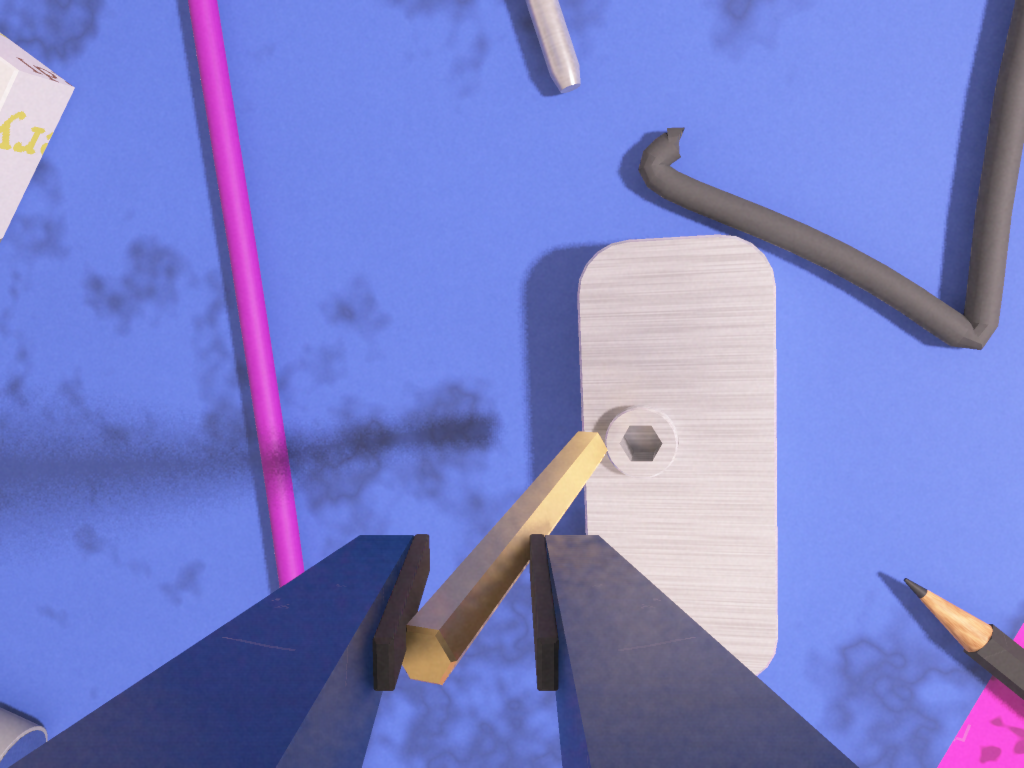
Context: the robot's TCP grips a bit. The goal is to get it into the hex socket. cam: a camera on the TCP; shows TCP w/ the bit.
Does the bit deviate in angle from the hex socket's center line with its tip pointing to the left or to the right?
Right
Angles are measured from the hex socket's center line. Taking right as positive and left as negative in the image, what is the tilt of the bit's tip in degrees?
7°
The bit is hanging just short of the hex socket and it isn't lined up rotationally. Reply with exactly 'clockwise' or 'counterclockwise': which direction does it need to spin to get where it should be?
counterclockwise
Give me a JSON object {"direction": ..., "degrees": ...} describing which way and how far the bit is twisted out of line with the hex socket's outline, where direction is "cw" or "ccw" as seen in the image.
{"direction": "cw", "degrees": 3}
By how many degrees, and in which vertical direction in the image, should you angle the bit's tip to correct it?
6° down
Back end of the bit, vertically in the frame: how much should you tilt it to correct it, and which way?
6°, up
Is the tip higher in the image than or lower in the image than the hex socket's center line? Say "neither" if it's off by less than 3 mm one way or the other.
neither
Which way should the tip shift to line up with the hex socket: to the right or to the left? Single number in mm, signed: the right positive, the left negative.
+10.1
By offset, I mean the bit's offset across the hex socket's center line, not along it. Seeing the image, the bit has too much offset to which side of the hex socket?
The left
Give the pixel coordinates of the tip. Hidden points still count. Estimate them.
(588, 447)
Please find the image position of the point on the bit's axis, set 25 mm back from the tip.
(554, 490)
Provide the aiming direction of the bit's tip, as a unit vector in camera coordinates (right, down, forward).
[0.33, -0.23, 0.92]
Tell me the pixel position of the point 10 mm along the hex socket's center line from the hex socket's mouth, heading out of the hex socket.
(637, 453)
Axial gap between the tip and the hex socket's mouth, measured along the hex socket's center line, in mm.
Unclear when looking along the axis: probably 0 to 13 mm. A look from the side would settle it.
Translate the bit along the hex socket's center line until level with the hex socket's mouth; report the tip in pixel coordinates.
(593, 440)
